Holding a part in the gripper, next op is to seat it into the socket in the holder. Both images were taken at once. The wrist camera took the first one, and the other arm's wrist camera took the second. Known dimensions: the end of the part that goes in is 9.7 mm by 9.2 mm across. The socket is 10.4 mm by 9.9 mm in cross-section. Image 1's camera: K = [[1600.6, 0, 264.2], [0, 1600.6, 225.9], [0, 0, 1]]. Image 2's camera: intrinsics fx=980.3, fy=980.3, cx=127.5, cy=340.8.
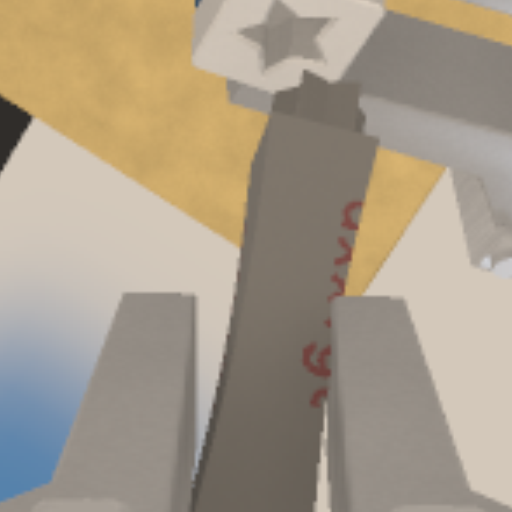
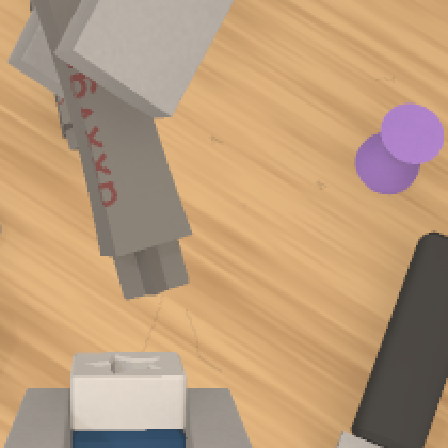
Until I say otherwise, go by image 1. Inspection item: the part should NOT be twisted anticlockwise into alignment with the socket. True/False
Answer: True
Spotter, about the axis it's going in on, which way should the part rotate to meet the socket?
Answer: Clockwise
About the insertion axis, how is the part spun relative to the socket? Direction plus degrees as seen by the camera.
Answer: CCW 13°
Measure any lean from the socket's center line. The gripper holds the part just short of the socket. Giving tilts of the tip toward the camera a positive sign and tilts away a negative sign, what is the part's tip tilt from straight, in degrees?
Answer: +12°
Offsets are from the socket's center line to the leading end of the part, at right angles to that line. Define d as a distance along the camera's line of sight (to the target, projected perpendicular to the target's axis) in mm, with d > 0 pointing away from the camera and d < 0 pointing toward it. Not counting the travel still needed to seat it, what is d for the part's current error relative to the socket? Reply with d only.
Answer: -3.0
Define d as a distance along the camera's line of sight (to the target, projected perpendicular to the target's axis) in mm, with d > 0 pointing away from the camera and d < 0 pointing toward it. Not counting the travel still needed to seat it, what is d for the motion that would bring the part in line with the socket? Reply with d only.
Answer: 3.0
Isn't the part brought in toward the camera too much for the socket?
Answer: Yes
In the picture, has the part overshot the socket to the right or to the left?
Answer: It has overshot to the right.
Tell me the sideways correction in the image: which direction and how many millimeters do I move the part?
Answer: Left, 3.9 mm
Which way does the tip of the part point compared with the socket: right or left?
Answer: Right
